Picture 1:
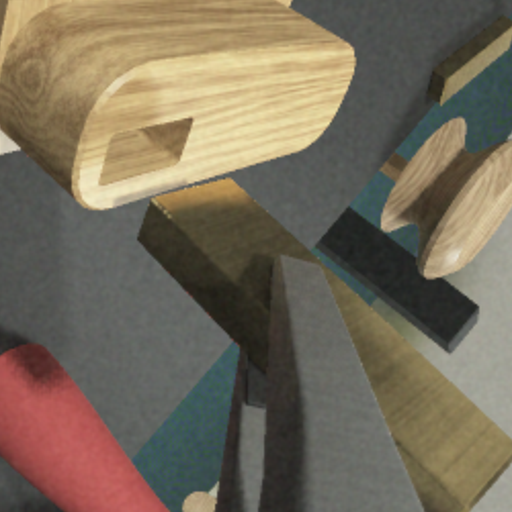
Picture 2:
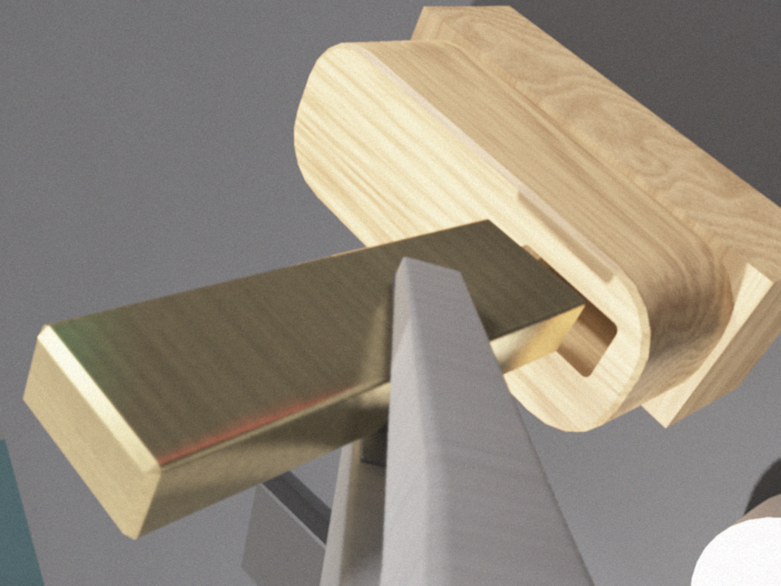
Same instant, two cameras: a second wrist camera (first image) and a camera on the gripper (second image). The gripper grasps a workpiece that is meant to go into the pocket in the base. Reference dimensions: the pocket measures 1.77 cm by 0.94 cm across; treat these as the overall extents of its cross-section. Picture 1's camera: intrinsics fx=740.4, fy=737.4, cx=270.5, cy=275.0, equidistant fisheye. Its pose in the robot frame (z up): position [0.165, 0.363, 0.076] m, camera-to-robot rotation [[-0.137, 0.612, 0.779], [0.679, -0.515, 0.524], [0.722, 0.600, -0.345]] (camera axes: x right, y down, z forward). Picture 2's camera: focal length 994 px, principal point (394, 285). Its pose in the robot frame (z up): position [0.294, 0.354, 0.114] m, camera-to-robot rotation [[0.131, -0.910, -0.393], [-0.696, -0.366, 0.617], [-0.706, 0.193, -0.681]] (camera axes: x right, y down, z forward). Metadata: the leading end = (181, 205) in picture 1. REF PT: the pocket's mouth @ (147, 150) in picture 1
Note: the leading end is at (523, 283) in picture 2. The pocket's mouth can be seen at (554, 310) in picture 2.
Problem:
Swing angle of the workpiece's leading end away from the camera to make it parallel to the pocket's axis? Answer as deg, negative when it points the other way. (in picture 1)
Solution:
-0.8
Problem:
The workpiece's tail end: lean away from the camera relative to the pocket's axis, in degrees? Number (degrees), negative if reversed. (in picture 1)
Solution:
-0.8
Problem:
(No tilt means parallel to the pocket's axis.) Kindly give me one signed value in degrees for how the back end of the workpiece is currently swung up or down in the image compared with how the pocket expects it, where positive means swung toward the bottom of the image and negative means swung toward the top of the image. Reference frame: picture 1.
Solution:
+3.9°
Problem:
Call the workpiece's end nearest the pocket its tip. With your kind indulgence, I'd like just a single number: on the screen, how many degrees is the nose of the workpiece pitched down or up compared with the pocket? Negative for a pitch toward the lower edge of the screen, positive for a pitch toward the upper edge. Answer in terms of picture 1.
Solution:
+3.9°
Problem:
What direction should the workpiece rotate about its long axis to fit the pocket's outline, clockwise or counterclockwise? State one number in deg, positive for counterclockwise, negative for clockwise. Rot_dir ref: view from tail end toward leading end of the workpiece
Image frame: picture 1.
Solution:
-0.2
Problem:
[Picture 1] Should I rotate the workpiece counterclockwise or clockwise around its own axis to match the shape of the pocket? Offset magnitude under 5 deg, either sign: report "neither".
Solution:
neither
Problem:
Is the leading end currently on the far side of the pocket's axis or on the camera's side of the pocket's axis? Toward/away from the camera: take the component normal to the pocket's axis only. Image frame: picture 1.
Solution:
Far side
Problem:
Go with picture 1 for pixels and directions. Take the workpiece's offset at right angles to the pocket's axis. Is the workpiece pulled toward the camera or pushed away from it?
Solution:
pushed
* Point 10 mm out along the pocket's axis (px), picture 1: (191, 185)
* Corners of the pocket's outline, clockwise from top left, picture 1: (111, 134), (195, 116), (178, 164), (97, 187)
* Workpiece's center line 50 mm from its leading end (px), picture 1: (421, 437)
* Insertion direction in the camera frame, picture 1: [-0.72, -0.60, 0.34]
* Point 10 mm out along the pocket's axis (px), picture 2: (506, 327)
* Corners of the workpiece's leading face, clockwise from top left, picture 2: (491, 223), (582, 301), (555, 344), (468, 267)
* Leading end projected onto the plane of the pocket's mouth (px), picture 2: (563, 270)
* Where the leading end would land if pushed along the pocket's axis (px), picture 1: (146, 176)
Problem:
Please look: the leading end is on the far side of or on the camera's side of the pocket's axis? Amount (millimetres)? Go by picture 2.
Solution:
Camera's side, 3.4 mm
